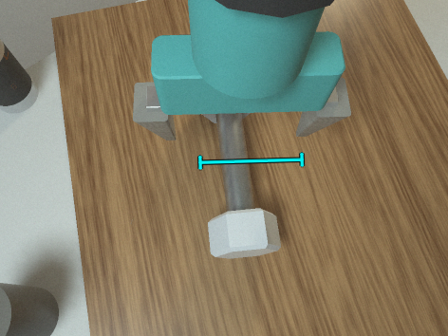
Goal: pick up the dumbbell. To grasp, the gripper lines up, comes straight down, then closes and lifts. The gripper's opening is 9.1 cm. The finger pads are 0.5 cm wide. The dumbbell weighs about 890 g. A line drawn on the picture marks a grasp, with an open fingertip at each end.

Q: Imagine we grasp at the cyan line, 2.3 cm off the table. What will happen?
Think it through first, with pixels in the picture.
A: Open fingertips: (200, 162) and (301, 159)
Way in: clear.
The fingers overlap it by 1.4 cm from their tips.
Width at the pads: 2.3 cm
Once gripped, the pads press on it head-on.
Weight: about 890 g
Center of mass: (234, 160), 0.1 cm horizontally from the middle of where it's gripped
The pads can hold that.
Answer: It's held firmly, and lifts cleanly.
